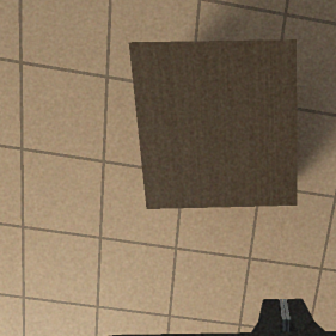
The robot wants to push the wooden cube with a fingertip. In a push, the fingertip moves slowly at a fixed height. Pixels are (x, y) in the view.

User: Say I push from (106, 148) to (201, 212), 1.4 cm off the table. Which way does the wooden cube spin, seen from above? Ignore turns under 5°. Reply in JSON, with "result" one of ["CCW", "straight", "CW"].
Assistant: {"result": "CCW"}
